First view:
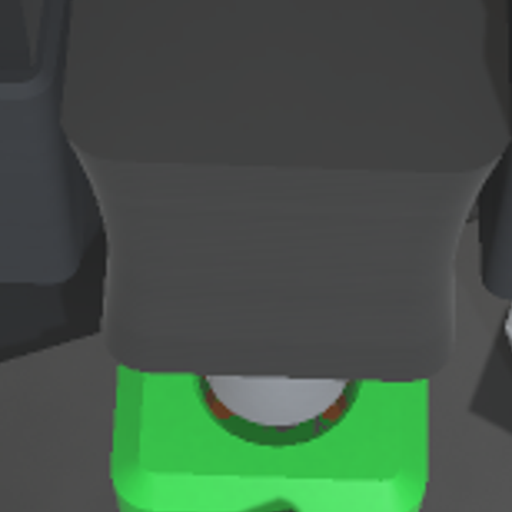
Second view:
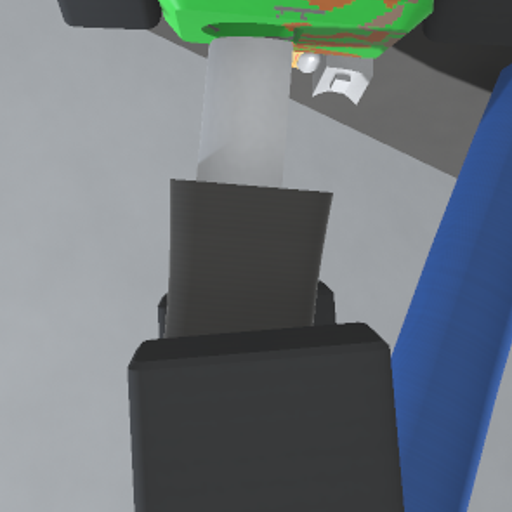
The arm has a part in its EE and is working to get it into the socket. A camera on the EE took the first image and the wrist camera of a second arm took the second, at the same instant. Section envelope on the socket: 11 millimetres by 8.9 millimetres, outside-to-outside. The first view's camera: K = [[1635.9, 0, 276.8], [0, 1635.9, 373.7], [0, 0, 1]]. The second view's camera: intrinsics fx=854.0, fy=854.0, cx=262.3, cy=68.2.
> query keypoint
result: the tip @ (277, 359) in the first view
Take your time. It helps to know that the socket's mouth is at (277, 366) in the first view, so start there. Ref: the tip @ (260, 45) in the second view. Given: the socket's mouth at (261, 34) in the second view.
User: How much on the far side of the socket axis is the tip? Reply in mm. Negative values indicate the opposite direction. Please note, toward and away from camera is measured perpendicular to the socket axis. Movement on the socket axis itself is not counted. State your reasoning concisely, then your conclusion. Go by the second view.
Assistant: The second view: tip at (260, 45), socket at (261, 34)
The first view: tip at (277, 359), socket at (277, 366)
Let g be the gap along the axis, d the offset away from the second view's camera, and s the offset to the right in the second view
s ≈ 0.0 mm
In the second view it looks 1.1 mm out along the axis: 0.98 g + 0.18 d = 1.1
In the first view it looks 0.0 mm across the axis (right is positive): 1.0 d - 0.04 s = 0.0
Solving: g = 1.1 mm, d = 0.0 mm
=> 0.0
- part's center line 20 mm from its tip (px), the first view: (282, 217)
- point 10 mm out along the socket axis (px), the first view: (279, 302)
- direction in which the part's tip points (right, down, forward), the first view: [-0.01, 0.40, 0.92]
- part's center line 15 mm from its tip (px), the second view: (247, 201)
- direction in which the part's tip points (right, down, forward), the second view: [0.08, -0.99, 0.14]
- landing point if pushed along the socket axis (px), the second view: (261, 34)
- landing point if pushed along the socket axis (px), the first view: (277, 366)
